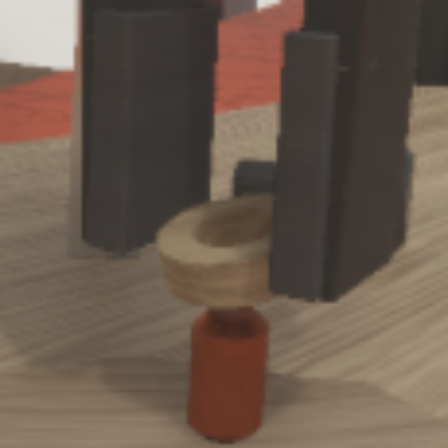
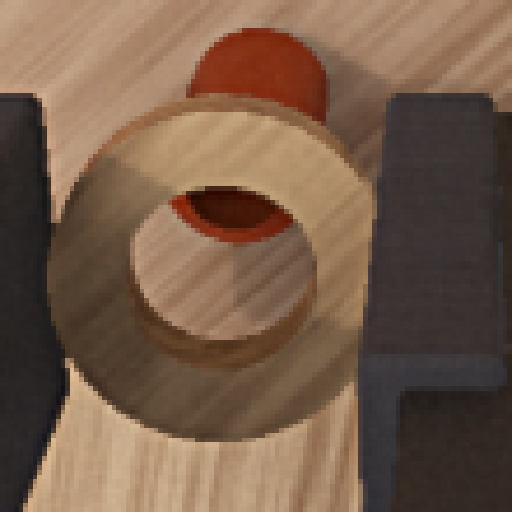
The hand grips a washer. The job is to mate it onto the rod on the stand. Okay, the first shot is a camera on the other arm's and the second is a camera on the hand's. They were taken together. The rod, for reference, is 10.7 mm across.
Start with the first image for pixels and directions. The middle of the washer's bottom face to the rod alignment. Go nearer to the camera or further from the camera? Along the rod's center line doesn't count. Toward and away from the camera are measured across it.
Nearer
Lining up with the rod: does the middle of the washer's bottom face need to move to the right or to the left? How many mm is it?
1.1 mm left
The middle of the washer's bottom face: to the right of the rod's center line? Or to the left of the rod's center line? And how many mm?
1.1 mm right
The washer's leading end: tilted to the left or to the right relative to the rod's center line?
Right
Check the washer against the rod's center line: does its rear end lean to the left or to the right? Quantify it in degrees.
12 deg left
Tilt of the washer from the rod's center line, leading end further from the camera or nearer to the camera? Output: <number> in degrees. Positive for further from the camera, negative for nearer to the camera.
8
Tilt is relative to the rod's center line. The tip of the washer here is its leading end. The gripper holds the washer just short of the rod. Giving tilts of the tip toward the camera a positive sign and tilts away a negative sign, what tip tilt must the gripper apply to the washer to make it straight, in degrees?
+8°
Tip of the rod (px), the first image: (232, 310)
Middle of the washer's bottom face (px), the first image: (243, 270)
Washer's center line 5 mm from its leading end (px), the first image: (237, 238)
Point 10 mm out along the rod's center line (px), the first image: (236, 243)
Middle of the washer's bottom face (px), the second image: (223, 252)
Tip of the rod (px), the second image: (233, 187)
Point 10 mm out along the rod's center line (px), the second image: (214, 253)
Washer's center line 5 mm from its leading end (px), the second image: (222, 271)
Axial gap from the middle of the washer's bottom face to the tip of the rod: 5.5 mm
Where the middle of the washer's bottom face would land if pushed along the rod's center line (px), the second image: (233, 215)
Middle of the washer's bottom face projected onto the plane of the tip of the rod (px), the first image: (240, 306)
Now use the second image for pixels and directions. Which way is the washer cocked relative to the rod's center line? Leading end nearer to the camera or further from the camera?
Further
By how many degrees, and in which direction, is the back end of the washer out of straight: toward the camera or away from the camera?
14°, toward the camera
